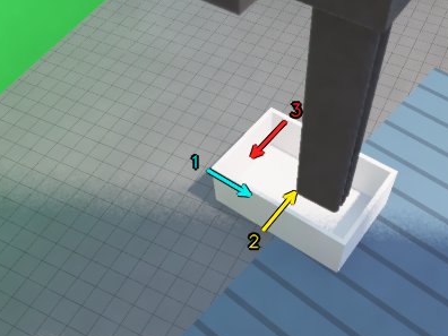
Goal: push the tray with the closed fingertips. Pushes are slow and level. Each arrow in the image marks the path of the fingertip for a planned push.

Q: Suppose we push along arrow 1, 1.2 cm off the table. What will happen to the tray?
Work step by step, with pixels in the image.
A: The push goes from (208, 170) to (249, 194).
In the image, it goes mostly right.
The center of mass is at (302, 190).
The push's line passes below the center of mass.
Pushing right, below the center of mass, turns it counterclockwise.
Answer: It slides, and turns counterclockwise by about 10° (seen from above).
